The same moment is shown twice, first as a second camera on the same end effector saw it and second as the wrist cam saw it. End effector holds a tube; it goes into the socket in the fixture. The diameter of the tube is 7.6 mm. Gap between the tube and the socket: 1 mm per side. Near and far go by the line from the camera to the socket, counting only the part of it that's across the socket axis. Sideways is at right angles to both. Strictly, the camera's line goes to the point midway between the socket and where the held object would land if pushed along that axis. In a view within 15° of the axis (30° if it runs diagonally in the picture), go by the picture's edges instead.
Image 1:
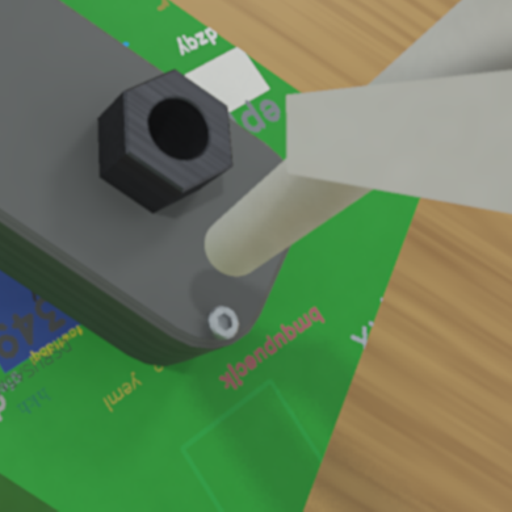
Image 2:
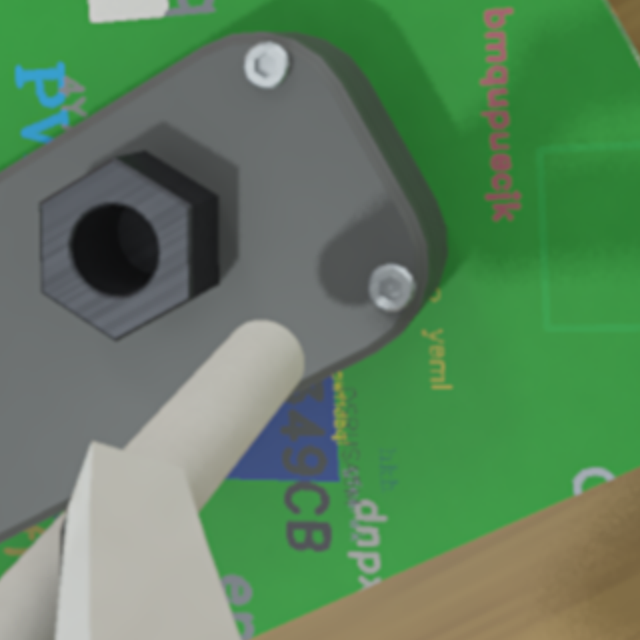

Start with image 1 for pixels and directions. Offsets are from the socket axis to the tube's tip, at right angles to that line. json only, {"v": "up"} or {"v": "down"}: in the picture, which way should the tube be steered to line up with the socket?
{"v": "up"}

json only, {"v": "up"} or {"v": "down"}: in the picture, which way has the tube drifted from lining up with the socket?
{"v": "down"}

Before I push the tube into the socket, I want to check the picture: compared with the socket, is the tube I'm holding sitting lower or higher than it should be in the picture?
lower

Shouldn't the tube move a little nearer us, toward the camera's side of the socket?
No

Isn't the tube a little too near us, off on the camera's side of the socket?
Yes

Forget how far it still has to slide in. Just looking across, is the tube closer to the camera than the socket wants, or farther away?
closer

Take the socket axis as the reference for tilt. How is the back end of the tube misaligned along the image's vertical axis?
Tilted up

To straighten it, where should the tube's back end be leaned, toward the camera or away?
It should be leaned away from the camera.

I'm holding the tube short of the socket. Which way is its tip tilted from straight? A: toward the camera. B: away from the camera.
B

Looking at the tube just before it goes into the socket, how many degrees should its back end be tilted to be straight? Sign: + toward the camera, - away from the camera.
-9°
